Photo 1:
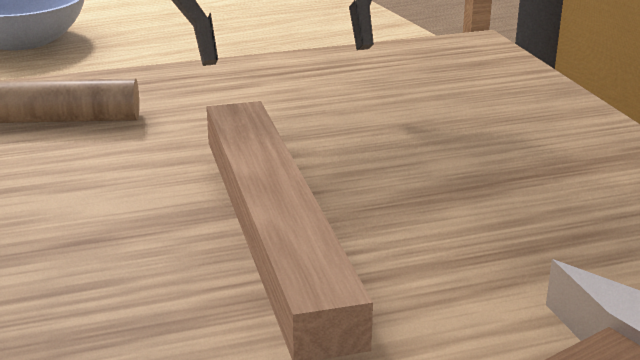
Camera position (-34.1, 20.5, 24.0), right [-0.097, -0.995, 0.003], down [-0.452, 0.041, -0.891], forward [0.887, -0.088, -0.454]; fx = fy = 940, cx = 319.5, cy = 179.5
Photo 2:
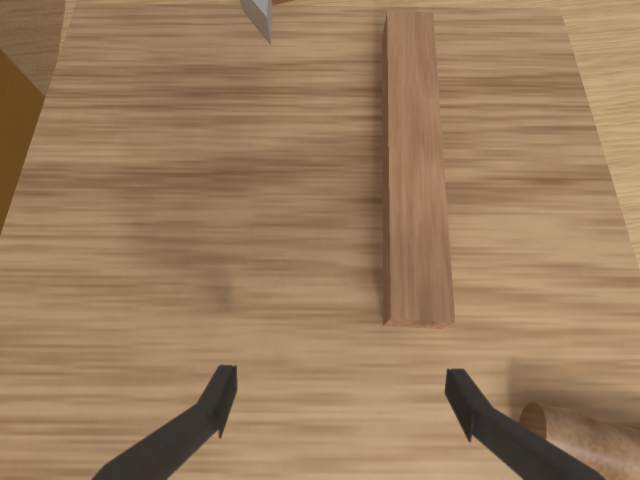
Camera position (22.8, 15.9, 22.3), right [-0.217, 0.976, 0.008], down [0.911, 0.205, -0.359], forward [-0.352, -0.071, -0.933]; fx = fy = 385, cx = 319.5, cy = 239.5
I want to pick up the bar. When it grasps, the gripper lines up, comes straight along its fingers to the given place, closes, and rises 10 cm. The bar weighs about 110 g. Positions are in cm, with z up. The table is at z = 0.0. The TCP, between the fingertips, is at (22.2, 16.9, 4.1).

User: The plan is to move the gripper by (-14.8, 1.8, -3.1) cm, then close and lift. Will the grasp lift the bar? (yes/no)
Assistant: yes

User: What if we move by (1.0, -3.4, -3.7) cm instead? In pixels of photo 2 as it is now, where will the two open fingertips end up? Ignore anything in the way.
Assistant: (184, 384) and (359, 387)
